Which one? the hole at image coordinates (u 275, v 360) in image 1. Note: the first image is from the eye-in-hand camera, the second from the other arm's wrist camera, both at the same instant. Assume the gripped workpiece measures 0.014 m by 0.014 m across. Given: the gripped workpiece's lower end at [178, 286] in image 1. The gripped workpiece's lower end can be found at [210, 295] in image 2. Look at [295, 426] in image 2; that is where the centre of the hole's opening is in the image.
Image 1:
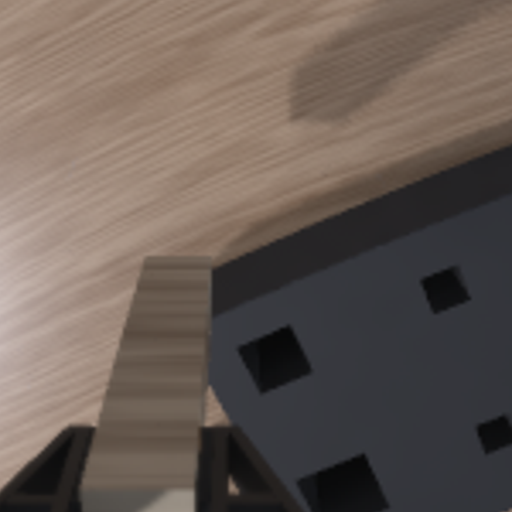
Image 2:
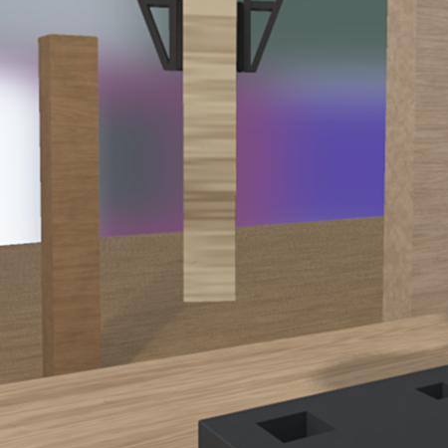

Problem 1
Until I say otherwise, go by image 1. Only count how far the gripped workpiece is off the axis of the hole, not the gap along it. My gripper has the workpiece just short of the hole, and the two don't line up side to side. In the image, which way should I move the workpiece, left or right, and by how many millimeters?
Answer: Right, 23 mm

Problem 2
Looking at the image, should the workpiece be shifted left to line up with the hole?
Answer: No

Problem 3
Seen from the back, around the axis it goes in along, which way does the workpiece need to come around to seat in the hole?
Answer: Counterclockwise

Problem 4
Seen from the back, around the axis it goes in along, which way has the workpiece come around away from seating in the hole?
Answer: Clockwise

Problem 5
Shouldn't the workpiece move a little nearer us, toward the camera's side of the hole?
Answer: No

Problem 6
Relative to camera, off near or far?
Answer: Near

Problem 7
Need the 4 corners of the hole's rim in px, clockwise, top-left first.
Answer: [235, 347], [290, 324], [313, 372], [260, 394]

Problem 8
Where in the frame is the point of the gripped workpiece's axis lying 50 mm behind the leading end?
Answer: [160, 400]

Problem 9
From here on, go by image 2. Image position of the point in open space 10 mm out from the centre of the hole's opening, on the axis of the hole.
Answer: [296, 388]

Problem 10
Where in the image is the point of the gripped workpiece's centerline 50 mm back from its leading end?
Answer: [210, 120]

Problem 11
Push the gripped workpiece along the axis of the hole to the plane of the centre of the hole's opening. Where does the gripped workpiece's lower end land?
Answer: [210, 388]

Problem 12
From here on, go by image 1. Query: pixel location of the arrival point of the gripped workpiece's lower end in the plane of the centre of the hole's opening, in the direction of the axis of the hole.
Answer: [185, 246]
